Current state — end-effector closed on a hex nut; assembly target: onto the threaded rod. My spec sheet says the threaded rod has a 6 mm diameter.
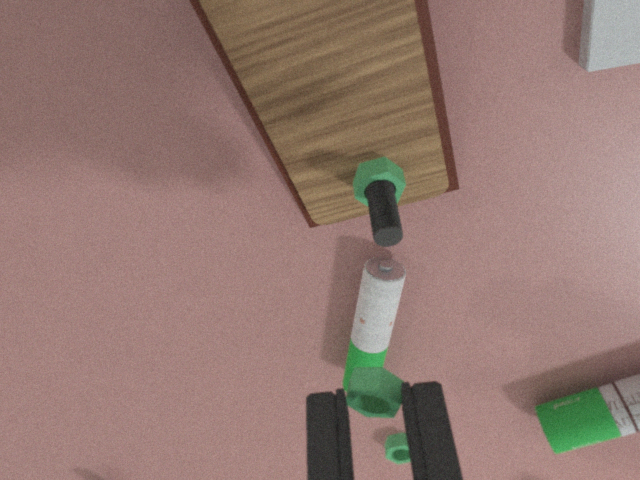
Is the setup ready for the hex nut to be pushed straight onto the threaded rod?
No. Tilt the hex nut's tail end 15° right and 7° away from the camera, pivoting on its leading end. Shift the hex nut 6.3 mm right and 16.2 mm towards the camera. Then push it straight on.
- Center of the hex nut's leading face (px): [376, 380]
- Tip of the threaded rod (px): [388, 237]
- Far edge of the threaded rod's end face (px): [389, 247]
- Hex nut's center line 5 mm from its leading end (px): [372, 404]
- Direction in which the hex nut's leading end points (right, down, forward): [0.23, -0.69, 0.68]
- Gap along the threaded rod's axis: 21.1 mm
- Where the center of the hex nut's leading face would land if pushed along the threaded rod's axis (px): [364, 289]
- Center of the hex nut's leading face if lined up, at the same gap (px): [405, 333]
